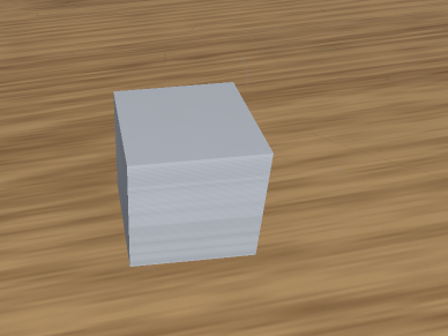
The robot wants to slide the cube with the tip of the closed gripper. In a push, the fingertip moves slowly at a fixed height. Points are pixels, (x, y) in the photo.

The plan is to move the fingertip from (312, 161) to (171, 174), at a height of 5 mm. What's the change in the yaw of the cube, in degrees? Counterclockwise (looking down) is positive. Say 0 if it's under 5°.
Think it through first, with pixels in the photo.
In the photo, it goes mostly left.
The center of mass is at (183, 171). Projected to the push's height, it's at (181, 206).
The push's line passes above the center of mass.
Pushing left, above the center of mass, turns it counterclockwise.
Answer: 30
